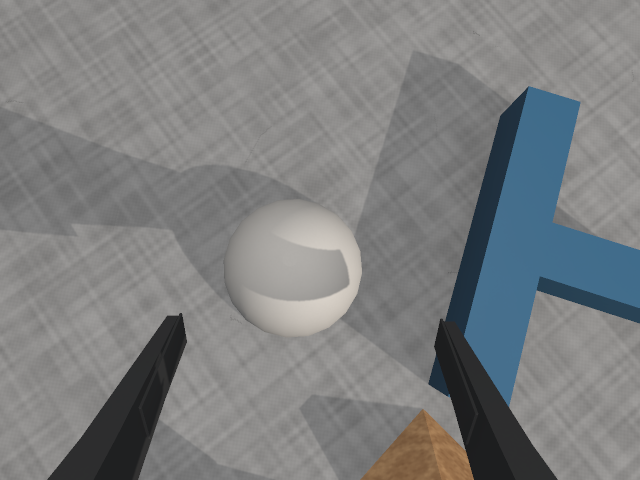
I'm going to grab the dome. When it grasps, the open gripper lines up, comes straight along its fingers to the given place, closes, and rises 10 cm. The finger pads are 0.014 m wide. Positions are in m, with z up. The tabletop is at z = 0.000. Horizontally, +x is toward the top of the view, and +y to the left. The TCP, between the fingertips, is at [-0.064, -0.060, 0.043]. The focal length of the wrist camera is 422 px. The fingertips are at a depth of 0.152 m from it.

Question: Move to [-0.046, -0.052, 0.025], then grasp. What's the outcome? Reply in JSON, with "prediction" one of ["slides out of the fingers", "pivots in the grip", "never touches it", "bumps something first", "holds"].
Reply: {"prediction": "slides out of the fingers"}

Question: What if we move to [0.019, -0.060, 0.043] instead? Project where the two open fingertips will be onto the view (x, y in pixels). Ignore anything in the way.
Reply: [196, 111] and [427, 118]
